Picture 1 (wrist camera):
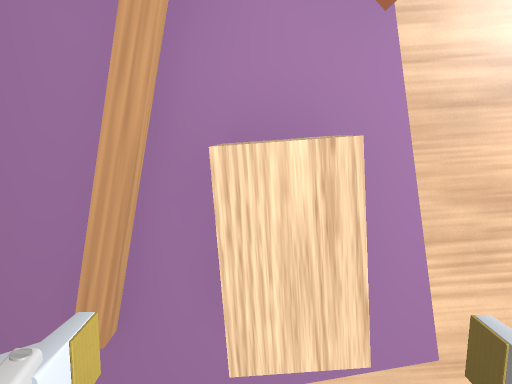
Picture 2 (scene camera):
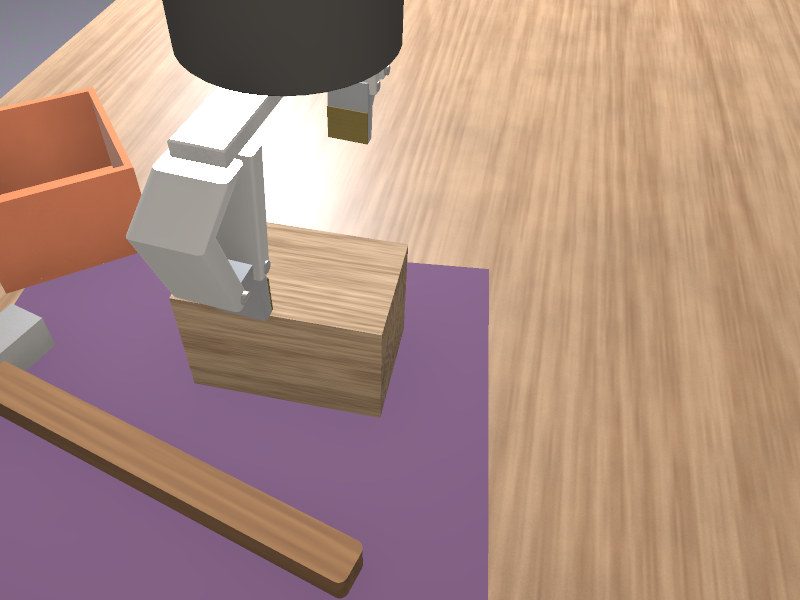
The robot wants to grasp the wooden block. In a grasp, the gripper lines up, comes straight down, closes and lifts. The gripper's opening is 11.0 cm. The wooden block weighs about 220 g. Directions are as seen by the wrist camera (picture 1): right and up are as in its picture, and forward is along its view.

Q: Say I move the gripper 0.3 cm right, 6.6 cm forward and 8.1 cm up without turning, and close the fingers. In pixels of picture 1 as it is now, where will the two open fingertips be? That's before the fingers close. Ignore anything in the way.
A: (162, 114) and (395, 117)

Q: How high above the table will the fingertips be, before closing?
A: 2.9 cm

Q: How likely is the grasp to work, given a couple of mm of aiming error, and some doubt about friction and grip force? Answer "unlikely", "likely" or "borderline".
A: unlikely
